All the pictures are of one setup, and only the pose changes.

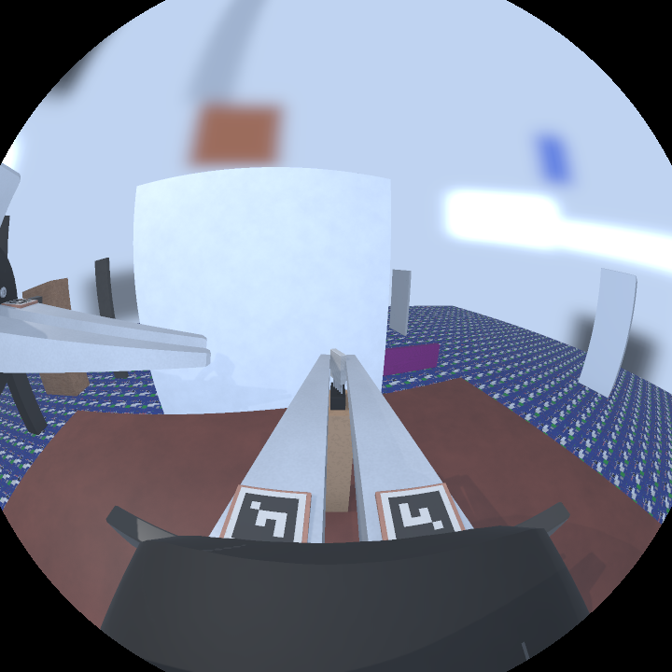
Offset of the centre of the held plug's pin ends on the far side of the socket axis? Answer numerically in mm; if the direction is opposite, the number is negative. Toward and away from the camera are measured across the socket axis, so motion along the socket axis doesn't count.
-2.1
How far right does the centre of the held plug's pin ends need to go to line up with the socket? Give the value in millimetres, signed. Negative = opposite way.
0.0
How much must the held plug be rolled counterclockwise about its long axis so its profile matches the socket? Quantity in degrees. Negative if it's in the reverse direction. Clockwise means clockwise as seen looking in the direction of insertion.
-26
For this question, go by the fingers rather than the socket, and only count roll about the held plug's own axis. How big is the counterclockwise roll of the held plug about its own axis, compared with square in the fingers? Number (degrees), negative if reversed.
26
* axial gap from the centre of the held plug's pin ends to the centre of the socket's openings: 0.8 mm

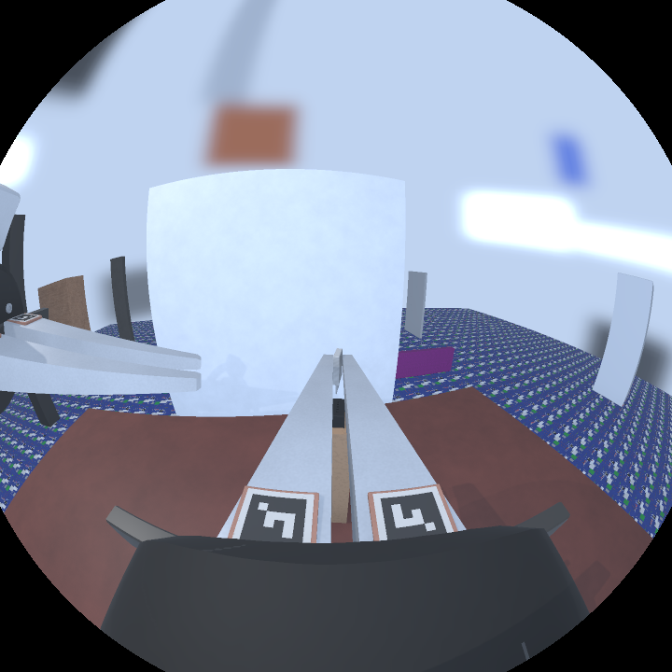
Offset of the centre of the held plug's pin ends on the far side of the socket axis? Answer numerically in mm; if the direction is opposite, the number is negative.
5.9
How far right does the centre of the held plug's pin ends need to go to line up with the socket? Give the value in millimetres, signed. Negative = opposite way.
0.4
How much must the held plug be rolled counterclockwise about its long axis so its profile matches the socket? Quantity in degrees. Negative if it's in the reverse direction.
5
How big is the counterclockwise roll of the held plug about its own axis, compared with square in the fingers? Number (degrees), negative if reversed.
-9
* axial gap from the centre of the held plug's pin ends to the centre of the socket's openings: 8.8 mm

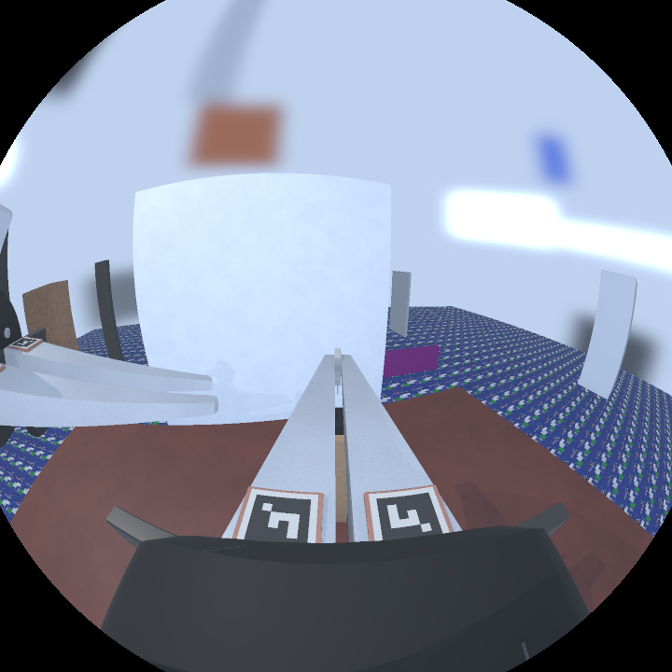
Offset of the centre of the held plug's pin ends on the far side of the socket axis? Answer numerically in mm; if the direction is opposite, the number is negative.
0.0
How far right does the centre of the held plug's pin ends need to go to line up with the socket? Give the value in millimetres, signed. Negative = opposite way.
0.0
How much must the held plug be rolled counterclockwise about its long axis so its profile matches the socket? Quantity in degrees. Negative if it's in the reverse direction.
0
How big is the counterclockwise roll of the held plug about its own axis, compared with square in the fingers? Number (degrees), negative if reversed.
0
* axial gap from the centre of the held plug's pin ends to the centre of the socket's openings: 19.9 mm

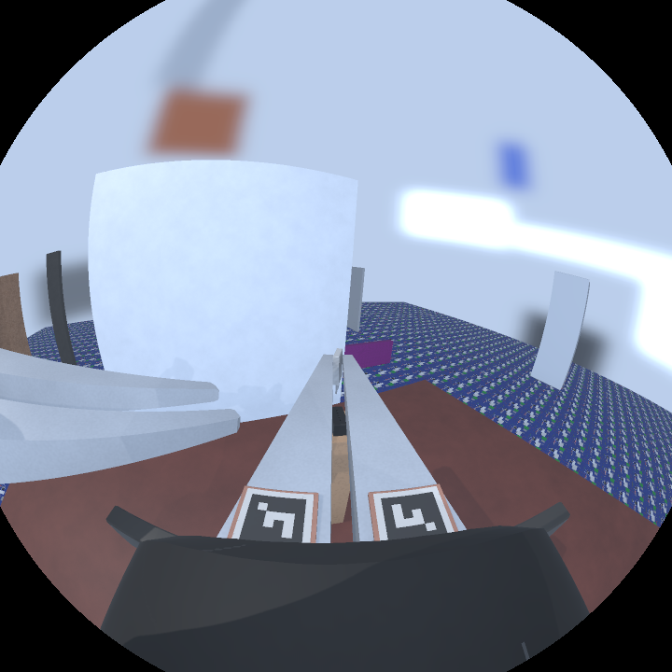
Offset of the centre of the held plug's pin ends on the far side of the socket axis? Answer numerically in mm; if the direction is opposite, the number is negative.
6.4
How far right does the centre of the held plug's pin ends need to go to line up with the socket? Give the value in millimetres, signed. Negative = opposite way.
2.1
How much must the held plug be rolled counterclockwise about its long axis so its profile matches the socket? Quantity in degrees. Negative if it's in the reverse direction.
22
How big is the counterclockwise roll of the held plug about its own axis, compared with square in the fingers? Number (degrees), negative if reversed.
-10
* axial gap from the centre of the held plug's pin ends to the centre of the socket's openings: 14.8 mm

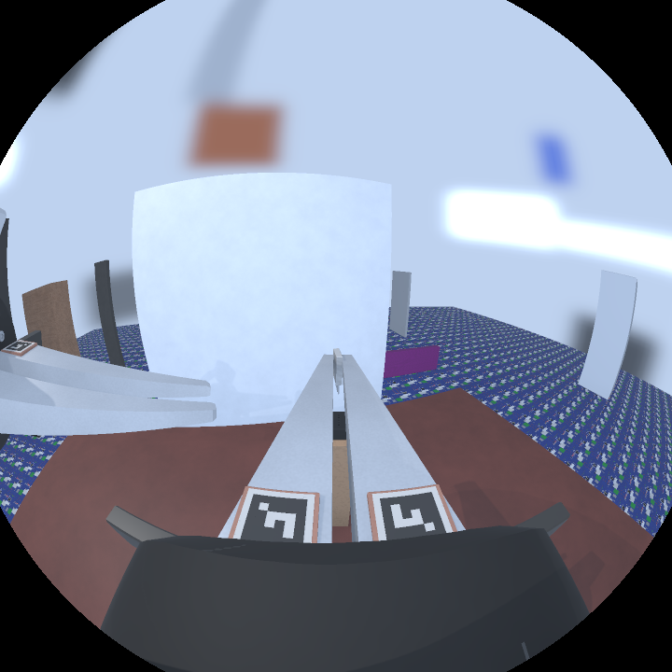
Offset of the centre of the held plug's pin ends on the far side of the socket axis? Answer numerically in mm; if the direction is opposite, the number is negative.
4.5
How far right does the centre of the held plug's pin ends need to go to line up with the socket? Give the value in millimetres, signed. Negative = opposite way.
1.5
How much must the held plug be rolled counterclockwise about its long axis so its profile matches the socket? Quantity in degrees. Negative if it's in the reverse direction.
-8
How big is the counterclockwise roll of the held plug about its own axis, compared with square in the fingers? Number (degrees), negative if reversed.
8
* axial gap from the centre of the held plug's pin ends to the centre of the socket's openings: 20.2 mm

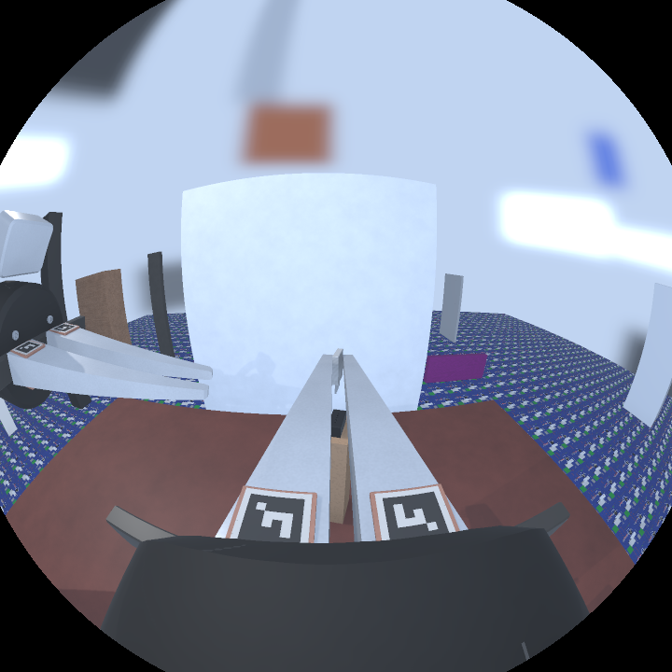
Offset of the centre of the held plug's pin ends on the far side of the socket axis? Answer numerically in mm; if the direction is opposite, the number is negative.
-0.1
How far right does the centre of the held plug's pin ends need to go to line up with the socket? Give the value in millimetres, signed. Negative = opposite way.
-0.1
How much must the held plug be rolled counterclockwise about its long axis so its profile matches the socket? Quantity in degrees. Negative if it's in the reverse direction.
0
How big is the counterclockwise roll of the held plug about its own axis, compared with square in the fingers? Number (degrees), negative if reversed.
-13
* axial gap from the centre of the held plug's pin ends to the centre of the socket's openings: 22.1 mm

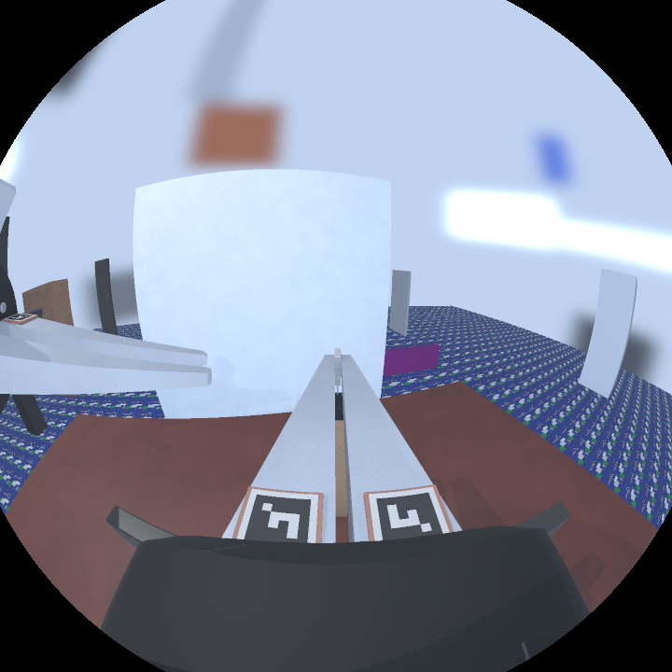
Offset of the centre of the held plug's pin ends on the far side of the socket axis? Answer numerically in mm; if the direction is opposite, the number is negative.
0.0
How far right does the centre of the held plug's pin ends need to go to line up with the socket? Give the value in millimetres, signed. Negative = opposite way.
0.0
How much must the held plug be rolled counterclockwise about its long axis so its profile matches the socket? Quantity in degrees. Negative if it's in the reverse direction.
0
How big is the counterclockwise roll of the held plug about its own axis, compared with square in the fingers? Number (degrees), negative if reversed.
0
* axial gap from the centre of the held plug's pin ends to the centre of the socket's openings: 7.6 mm

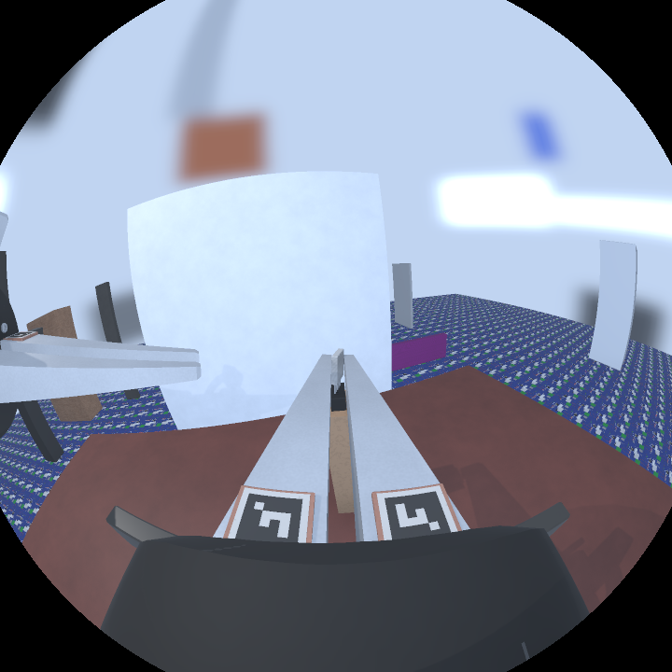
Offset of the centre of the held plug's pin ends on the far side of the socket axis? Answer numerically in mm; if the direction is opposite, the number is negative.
0.0
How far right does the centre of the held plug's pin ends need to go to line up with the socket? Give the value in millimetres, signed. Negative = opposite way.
0.0
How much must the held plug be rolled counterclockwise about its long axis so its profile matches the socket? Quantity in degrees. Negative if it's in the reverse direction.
17
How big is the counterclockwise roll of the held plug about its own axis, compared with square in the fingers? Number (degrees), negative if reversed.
-17
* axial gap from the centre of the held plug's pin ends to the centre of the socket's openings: 0.4 mm
